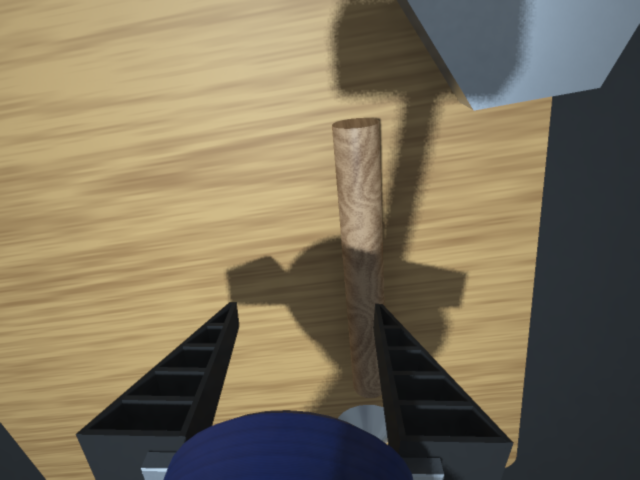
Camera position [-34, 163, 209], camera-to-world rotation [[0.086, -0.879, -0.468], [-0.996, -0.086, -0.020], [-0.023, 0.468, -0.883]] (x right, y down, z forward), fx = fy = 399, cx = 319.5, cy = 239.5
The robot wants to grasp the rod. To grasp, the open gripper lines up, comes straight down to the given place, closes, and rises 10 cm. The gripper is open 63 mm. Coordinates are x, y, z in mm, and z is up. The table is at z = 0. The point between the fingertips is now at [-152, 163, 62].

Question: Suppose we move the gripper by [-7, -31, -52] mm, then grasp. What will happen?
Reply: It's held firmly, and lifts cleanly.

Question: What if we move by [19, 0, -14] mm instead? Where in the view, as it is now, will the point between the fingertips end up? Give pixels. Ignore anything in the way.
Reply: [310, 264]

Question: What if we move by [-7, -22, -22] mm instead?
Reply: [348, 302]
